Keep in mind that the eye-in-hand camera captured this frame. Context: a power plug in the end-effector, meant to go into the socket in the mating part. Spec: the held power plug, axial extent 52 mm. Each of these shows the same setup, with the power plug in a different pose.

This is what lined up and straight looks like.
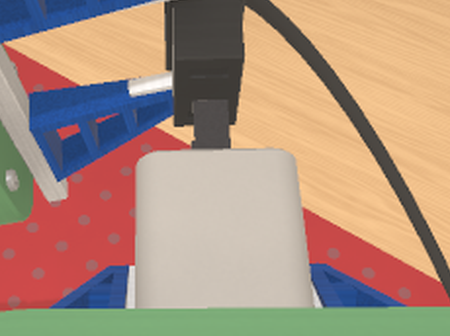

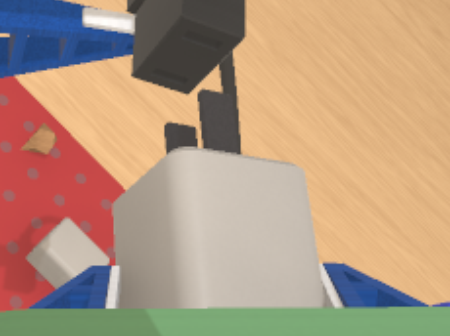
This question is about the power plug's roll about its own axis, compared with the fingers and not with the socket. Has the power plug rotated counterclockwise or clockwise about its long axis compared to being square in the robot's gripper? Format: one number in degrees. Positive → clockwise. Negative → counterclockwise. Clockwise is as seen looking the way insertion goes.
28.1

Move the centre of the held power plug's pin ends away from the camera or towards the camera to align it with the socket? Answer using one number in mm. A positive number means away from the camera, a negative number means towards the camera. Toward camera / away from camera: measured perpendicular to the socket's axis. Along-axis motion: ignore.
-1.8
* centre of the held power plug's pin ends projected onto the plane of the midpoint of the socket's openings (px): (197,65)
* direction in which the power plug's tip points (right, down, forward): [-0.05, -0.94, 0.34]

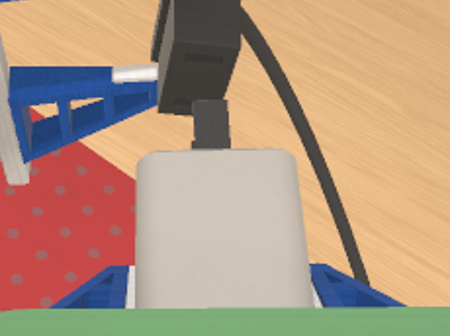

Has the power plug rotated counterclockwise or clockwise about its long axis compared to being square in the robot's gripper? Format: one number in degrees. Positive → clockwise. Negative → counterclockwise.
0.0

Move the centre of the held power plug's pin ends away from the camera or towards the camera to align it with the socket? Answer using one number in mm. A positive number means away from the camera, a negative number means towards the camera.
0.3
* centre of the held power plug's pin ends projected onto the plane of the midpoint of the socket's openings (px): (207,81)
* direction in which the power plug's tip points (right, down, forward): [0.03, -0.87, 0.48]

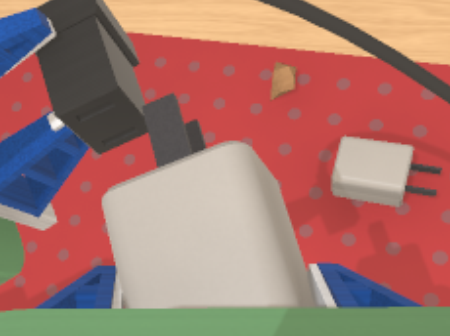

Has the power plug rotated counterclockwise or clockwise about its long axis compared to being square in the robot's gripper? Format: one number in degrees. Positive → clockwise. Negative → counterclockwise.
-21.6

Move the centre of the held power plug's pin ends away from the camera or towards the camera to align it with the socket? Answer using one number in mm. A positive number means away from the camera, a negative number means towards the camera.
3.1
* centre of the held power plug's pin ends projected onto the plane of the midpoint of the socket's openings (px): (164,95)
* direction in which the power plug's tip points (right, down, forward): [-0.21, -0.92, 0.34]

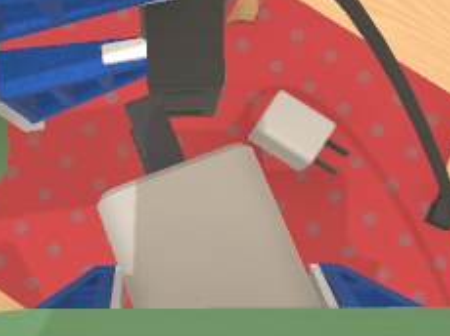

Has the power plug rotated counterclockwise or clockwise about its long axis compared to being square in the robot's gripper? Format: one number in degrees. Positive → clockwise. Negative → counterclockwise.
-1.3

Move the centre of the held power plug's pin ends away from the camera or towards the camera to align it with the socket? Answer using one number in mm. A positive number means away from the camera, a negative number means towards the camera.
1.4
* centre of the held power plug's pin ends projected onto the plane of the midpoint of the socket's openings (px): (142,102)
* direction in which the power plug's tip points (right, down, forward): [-0.33, -0.91, 0.24]

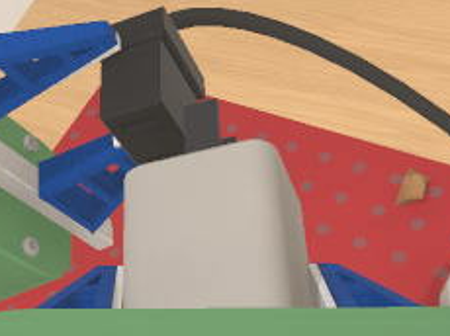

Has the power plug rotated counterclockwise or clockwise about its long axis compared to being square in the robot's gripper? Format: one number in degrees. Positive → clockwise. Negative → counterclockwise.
-20.5

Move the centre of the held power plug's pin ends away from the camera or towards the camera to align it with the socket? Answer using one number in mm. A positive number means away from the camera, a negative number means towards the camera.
6.2
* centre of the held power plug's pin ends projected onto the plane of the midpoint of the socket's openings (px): (211,119)
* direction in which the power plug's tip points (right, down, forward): [0.03, -0.87, 0.48]

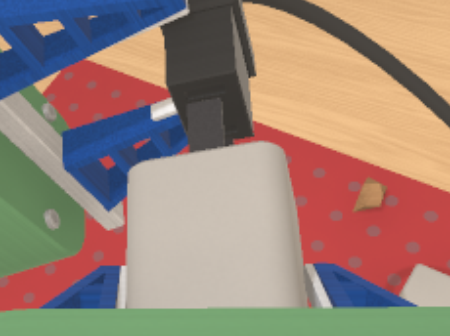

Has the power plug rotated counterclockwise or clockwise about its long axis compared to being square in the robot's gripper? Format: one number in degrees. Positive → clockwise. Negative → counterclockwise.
-14.7

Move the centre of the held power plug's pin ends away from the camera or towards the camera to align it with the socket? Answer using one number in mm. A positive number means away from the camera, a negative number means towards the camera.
-0.3
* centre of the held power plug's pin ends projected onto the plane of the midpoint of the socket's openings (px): (210,113)
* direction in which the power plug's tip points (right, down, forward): [0.02, -0.88, 0.48]

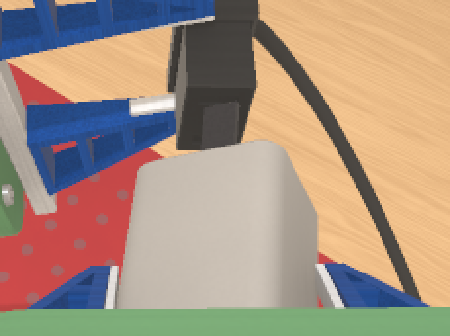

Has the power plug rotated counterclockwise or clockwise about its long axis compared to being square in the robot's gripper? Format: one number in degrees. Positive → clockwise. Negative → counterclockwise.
-24.5

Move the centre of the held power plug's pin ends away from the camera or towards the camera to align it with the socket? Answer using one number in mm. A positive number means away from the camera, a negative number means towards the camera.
1.2
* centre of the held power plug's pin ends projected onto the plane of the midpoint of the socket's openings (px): (232,115)
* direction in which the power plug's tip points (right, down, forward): [0.15, -0.85, 0.51]
